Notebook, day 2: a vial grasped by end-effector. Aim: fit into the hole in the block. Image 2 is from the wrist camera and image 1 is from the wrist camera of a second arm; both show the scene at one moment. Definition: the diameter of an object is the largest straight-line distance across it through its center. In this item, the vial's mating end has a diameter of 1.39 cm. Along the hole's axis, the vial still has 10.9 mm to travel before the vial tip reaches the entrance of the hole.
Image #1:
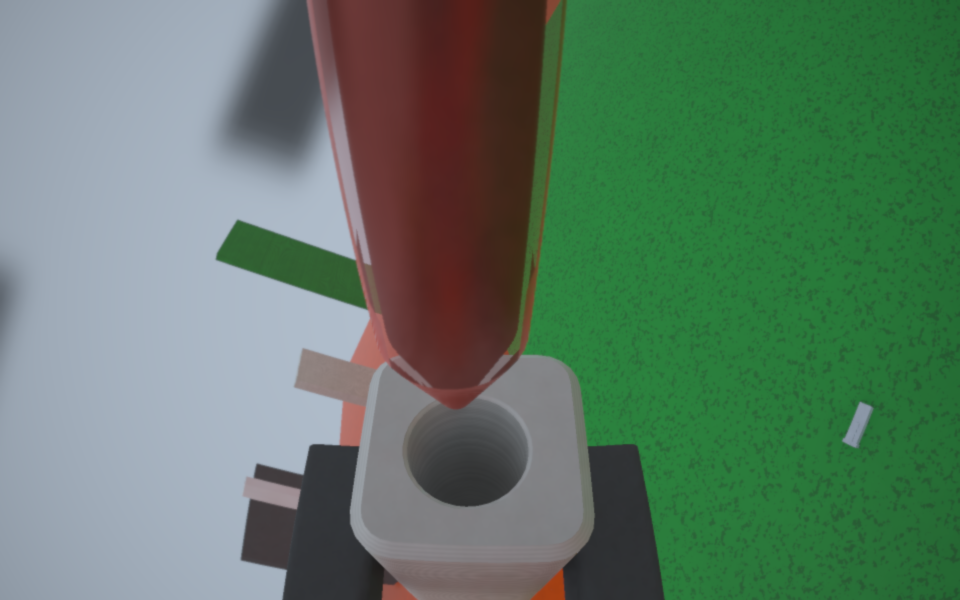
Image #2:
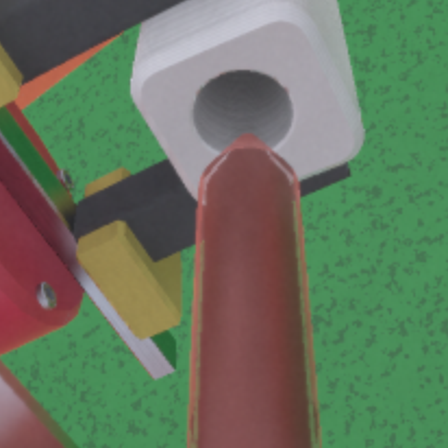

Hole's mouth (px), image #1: (467, 447)
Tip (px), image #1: (456, 395)
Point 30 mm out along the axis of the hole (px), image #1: (463, 281)
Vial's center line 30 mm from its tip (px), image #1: (443, 146)
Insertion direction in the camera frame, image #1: [0.00, 0.67, 0.74]
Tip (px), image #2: (247, 143)
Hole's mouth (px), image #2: (243, 116)
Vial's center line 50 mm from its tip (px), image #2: (253, 384)
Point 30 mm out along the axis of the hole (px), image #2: (244, 228)
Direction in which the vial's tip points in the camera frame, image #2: [-0.02, -0.70, 0.71]
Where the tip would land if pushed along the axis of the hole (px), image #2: (247, 107)
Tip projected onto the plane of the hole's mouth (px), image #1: (458, 438)

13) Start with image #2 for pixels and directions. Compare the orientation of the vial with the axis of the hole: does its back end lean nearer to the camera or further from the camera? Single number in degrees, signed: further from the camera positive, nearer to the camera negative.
0

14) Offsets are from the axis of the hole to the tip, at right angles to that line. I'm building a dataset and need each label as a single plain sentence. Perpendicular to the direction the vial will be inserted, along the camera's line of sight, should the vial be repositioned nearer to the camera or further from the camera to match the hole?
It should be repositioned further from the camera.

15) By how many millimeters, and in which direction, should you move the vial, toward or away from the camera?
1.6 mm away from the camera

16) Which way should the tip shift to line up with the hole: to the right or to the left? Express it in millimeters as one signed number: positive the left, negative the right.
0.7

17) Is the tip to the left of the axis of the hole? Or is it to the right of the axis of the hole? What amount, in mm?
Right, 0.7 mm

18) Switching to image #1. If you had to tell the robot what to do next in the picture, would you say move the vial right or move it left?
I'd say move it right.
